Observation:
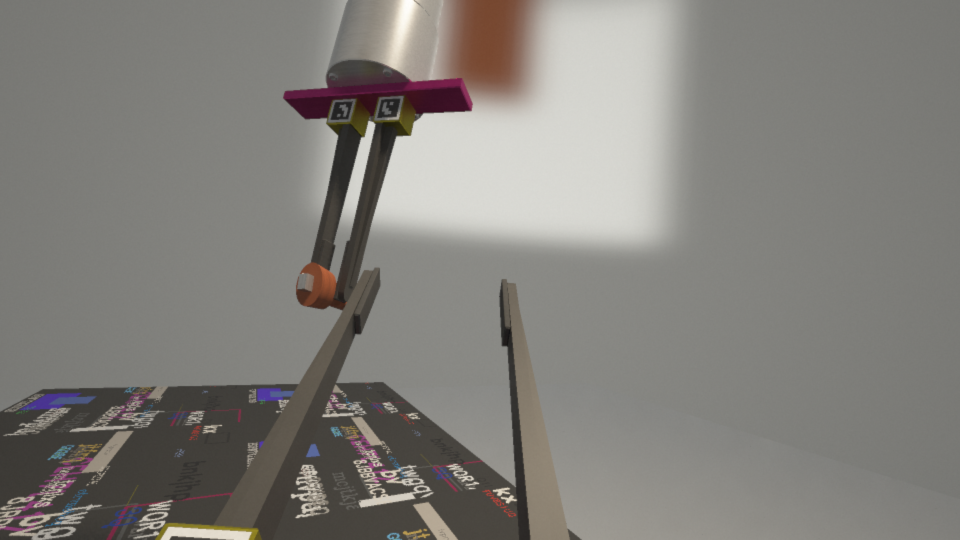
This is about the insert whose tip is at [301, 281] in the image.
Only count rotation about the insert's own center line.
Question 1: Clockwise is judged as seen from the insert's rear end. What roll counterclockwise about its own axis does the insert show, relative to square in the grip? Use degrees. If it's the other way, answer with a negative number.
-7

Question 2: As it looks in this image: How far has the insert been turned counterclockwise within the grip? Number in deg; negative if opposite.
+7

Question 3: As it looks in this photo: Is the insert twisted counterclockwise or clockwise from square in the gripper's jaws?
Counterclockwise

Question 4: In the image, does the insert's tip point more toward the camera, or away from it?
Toward
